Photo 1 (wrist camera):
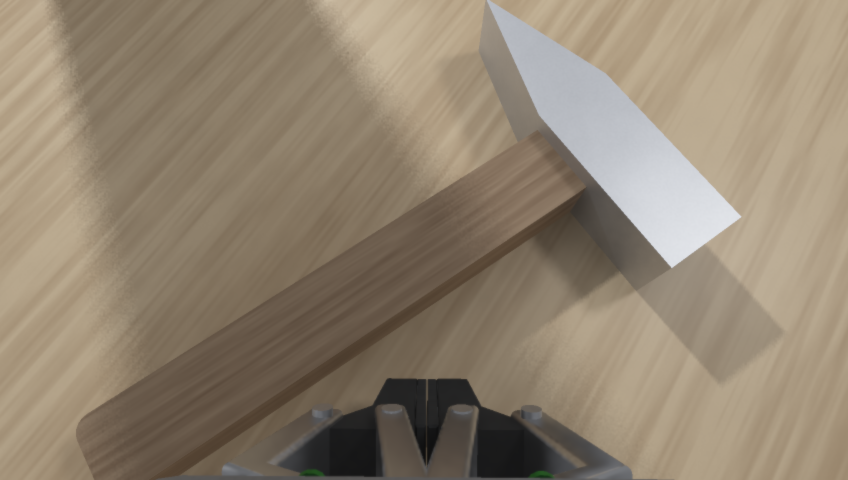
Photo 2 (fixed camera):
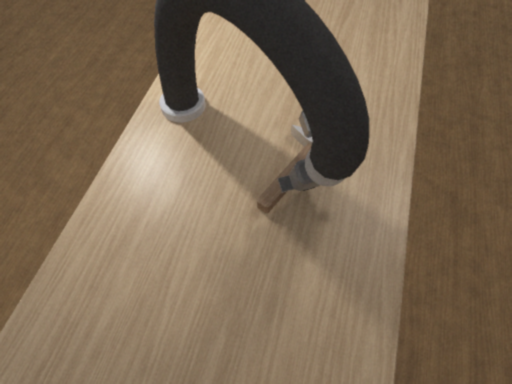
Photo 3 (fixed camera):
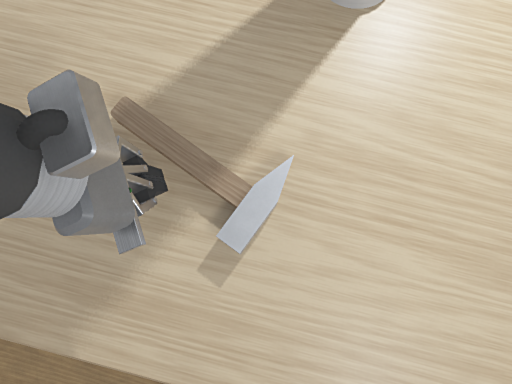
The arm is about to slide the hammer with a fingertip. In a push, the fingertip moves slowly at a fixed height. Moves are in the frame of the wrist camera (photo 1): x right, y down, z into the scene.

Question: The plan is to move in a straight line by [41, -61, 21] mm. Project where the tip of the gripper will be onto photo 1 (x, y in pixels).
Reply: [556, 192]

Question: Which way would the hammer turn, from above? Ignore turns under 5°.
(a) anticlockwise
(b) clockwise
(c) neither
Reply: b
